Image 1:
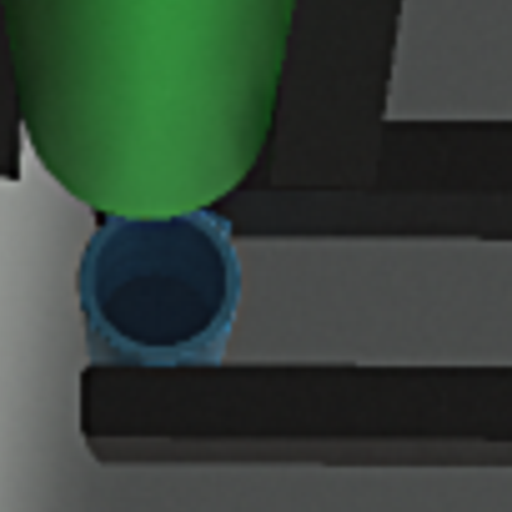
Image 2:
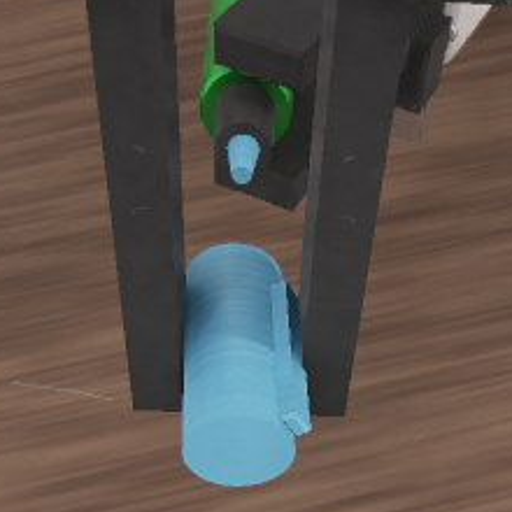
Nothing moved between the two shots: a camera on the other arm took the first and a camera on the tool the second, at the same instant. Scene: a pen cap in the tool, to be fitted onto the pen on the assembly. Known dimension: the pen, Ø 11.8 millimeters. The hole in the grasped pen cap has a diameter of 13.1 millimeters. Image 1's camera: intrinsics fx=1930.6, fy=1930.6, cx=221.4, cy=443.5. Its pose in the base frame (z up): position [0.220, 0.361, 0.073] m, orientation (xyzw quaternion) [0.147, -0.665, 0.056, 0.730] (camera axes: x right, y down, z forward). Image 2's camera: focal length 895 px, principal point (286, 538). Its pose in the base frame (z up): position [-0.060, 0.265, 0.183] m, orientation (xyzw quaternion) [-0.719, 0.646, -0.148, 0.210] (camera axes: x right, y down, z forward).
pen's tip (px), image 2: (241, 175)
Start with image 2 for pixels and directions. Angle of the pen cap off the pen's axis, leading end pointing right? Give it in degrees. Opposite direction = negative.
-3.9
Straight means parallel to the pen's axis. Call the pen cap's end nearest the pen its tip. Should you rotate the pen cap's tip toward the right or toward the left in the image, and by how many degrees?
Toward the right, 3.9°
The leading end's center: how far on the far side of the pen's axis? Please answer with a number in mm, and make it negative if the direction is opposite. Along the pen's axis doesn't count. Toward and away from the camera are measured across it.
-1.5
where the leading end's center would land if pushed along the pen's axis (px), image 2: (241, 167)
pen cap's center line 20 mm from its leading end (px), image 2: (236, 374)
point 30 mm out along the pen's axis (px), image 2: (233, 290)
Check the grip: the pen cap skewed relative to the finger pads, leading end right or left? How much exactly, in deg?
2.4° left
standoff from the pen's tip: 29.7 mm
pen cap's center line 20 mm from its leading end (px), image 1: (157, 316)
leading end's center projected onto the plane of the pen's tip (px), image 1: (164, 185)
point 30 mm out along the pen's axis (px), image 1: (143, 281)
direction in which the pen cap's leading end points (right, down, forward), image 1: [0.04, -0.11, -0.99]
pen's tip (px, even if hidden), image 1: (145, 184)
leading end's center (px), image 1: (159, 280)
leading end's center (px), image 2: (233, 281)
